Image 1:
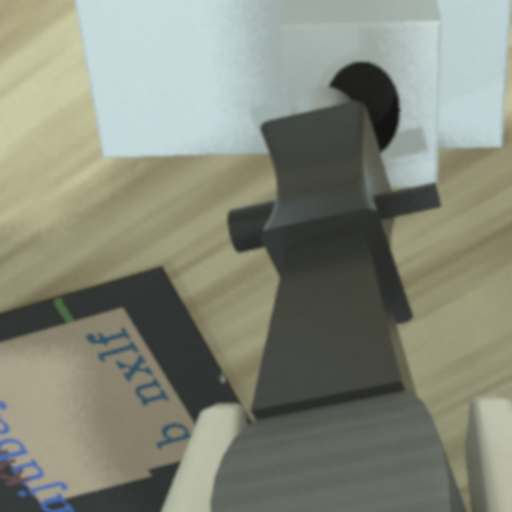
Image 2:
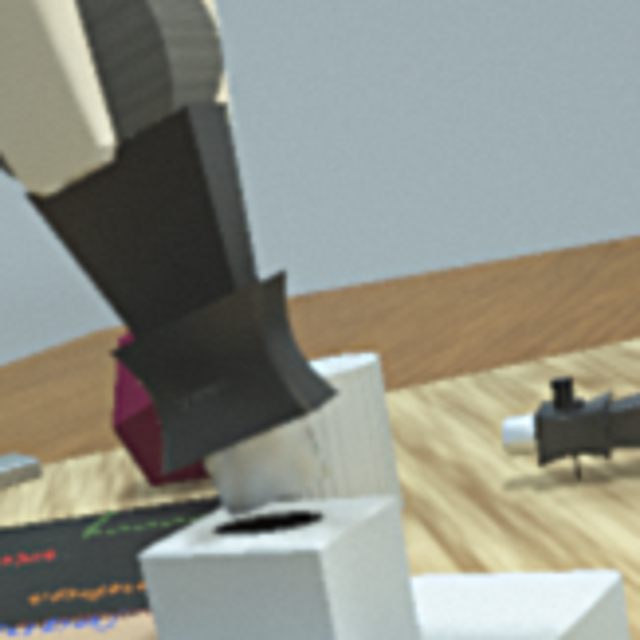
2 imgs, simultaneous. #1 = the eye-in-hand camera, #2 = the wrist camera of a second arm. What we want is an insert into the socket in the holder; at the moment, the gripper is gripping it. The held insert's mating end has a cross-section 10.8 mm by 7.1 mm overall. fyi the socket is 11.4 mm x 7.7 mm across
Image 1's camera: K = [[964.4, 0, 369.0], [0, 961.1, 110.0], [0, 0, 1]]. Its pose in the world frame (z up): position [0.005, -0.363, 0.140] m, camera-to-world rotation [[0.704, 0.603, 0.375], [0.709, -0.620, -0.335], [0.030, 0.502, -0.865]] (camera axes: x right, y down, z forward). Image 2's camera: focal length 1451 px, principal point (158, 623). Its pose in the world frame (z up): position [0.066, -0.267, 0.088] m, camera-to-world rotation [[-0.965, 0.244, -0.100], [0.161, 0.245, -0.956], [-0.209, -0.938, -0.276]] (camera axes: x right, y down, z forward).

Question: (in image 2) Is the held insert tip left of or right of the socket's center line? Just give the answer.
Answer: right
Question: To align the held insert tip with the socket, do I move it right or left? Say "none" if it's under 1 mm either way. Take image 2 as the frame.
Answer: left
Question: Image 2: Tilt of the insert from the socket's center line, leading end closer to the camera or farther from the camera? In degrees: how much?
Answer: closer, 4 deg
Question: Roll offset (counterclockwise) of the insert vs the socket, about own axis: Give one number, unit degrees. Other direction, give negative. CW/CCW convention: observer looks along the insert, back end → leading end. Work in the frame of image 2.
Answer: 13
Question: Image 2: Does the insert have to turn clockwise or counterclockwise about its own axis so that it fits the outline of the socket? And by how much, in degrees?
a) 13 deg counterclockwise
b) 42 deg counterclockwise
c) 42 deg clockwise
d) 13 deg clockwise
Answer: d
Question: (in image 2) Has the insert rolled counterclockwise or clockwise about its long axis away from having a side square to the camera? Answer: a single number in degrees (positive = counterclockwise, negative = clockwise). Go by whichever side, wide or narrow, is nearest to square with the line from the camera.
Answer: -22
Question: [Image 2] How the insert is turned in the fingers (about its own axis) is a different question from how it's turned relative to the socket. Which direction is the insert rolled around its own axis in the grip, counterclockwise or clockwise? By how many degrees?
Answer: counterclockwise, 12 deg
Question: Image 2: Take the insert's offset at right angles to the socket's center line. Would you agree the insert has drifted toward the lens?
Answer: No
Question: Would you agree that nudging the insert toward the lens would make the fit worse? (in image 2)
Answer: No
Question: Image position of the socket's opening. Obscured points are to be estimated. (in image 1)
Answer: (362, 111)
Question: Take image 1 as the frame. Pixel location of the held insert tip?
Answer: (328, 124)
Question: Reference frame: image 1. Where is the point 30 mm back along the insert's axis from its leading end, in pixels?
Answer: (351, 399)
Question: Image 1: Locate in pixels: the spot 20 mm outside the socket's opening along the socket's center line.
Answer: (367, 234)
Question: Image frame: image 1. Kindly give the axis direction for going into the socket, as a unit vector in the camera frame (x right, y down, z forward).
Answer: [-0.03, -0.50, 0.86]
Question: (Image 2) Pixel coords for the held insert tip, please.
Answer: (278, 495)
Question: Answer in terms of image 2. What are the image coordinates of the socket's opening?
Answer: (267, 523)
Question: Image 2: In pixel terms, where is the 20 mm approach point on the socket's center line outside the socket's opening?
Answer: (225, 308)
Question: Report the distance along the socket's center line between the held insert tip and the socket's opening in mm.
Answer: 1.7 mm
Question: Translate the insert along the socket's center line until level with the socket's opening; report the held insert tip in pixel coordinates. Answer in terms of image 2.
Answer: (282, 513)
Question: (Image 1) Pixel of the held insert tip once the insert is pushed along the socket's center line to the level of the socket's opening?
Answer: (328, 115)
